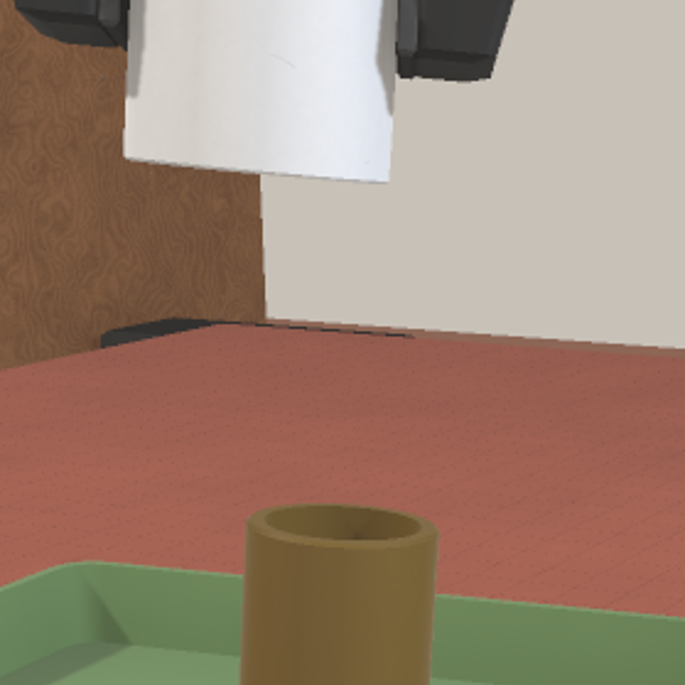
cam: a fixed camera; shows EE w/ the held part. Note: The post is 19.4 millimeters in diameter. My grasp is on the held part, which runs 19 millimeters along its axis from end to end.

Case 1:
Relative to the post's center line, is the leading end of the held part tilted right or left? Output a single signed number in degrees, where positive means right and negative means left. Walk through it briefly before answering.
Leading end at (258,171)
10 mm back along its center line: (263,70)
If it were straight, that would be at (262,69)
The difference has a component of 1.1 px right
At about 10.4 px/mm, that's 1.1 / 10.4 = 0.1 mm
Its rear end leans asin(0.1 / 10) = 1° that way, so its leading end points left
So: -1

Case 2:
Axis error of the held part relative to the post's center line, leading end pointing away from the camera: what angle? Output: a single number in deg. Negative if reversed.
-3

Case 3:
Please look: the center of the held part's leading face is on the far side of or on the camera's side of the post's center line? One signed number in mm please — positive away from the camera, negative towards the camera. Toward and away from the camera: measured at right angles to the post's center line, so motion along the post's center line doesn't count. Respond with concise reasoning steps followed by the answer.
Leading end at (258,171), post at (343,522)
Gap along the axis ≈ 34.1 mm
Pushed straight on, it lands at (244,503)
Its miss has a component of 14.2 px away from the camera
Scale that way ≈ 2.08 px/mm
Offset = 14.2 / 2.08 = 6.8 mm
So: 6.8
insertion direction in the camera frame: [-0.10, 0.97, 0.23]
